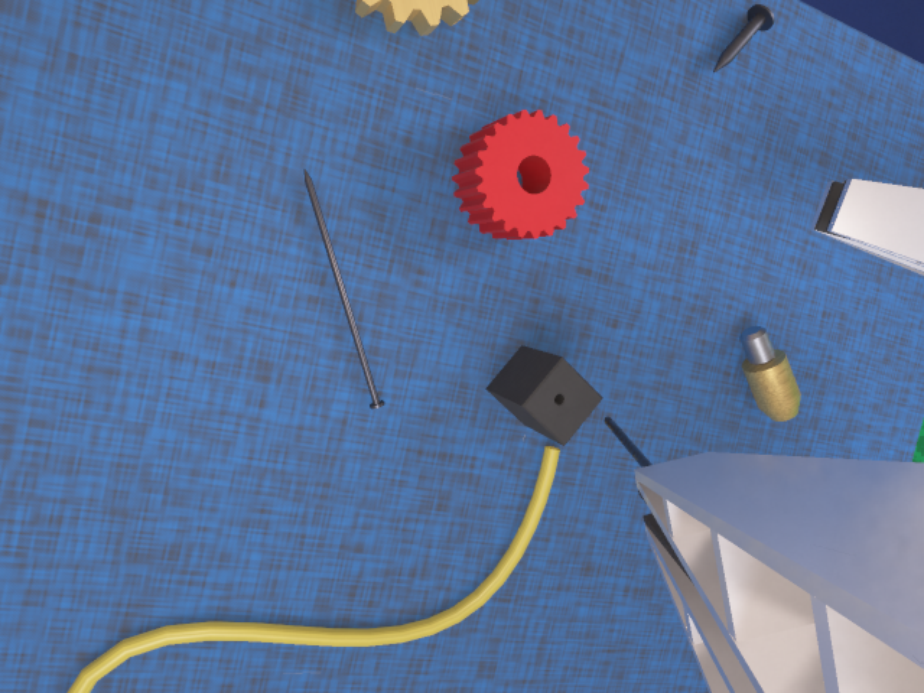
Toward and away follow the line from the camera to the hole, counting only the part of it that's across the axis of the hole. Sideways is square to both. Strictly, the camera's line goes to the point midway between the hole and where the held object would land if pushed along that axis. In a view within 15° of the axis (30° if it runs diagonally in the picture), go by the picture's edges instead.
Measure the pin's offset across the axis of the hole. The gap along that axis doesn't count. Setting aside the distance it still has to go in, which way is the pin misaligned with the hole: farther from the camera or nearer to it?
Farther

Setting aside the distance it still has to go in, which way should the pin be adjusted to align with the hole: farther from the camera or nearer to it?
Nearer

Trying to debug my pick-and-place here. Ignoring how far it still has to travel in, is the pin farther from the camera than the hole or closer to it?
Farther

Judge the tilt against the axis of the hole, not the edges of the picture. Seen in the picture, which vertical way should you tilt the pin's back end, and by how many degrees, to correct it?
Up, 9°

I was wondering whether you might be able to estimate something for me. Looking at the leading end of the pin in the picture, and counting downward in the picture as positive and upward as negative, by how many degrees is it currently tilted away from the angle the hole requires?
-9°

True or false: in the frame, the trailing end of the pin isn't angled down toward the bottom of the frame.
False

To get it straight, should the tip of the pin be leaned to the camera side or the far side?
Lean it 17° to the camera side.
